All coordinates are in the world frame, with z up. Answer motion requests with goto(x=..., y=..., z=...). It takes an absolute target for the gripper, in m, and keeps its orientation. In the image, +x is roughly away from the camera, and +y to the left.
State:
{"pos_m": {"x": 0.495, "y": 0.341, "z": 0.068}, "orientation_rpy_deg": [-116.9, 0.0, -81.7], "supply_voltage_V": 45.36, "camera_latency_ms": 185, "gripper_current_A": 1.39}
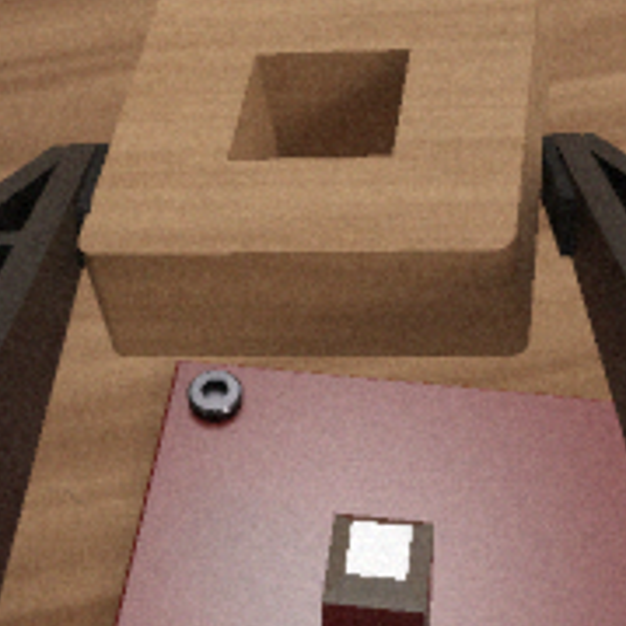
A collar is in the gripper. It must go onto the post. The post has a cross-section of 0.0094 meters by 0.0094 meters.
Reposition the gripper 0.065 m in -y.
goto(x=0.495, y=0.276, z=0.068)
